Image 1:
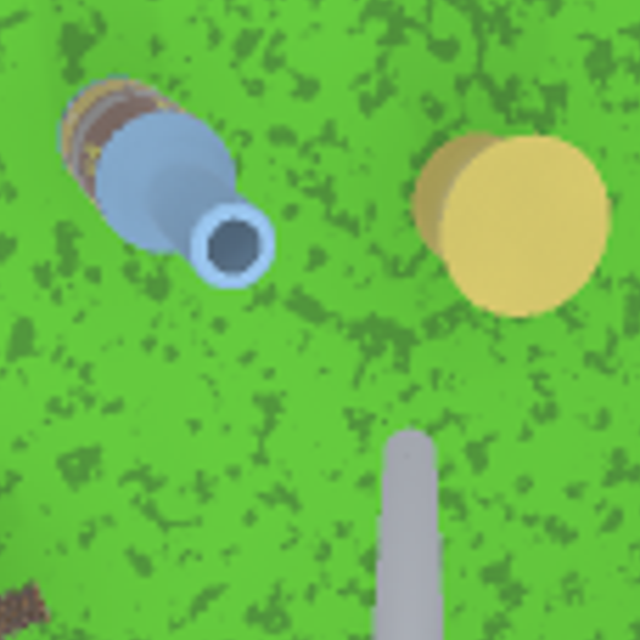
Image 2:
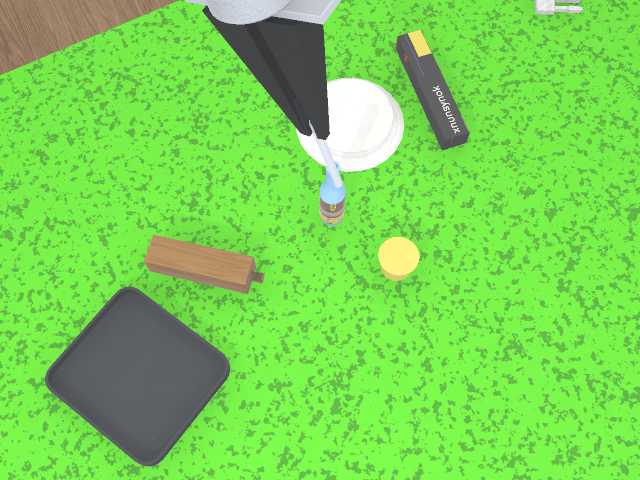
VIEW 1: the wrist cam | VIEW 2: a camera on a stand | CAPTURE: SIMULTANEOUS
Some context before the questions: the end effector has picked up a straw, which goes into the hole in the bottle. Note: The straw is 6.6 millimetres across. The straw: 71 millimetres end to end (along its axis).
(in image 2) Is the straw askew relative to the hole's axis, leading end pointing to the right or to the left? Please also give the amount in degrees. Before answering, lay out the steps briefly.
Leading end at (338, 184)
50 mm back along its center line: (321, 141)
If it were straight, that would be at (340, 153)
The difference has a component of 19.3 px to the left
At about 1.37 px/mm, that's 19.3 / 1.37 = 14.1 mm
Its rear end leans asin(14.1 / 50) = 16° that way, so its leading end points to the right
So: right, 16°

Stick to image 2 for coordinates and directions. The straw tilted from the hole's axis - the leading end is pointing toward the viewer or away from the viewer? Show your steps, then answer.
Leading end at (338, 184)
50 mm back along its center line: (321, 141)
If it were straight, that would be at (340, 153)
The difference has a component of 13.2 px away from the viewer
At about 1.2 px/mm, that's 13.2 / 1.2 = 11.0 mm
Its rear end leans asin(11.0 / 50) = 13° that way, so its leading end points toward the viewer
So: toward

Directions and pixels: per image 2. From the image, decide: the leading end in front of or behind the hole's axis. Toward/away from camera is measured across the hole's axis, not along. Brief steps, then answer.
Image 2: leading end at (338, 184), hole at (333, 166)
Image 1: leading end at (410, 453), hole at (234, 246)
Let g be the gap along the axis, d the offset away from image 2's camera, and s the offset to the right in image 2
s ≈ 5.2 mm
In image 2 it looks -13.4 mm out along the axis: 0.46 g + 0.89 d - 0.01 s = -13.4
In image 1 it looks 34.4 mm out along the axis: 0.33 g - 0.9 d + 0.29 s = 34.4
Solving: g = 24.4 mm, d = -27.6 mm
So: in front

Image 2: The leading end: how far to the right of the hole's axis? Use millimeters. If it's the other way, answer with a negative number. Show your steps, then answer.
Leading end at (338, 184), hole at (333, 166)
Gap along the axis ≈ 24.2 mm
Pushed straight in, it lands at (338, 197)
Its miss has a component of 6.3 px to the right
Scale that way ≈ 1.21 px/mm
Offset = 6.3 / 1.21 = 5.2 mm
So: 5.2
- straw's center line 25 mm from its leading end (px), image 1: (409, 520)
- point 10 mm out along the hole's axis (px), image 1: (252, 264)
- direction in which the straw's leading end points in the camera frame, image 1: [0.00, -0.28, 0.96]
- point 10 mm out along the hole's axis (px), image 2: (333, 161)
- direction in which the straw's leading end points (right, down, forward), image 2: [0.28, 0.57, 0.78]
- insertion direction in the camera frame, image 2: [0.00, 0.38, 0.93]
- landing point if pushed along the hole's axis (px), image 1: (351, 393)

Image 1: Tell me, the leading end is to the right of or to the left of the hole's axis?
right

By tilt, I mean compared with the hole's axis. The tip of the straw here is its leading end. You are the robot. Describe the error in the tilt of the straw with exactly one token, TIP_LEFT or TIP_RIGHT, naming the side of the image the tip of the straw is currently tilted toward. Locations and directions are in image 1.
TIP_RIGHT
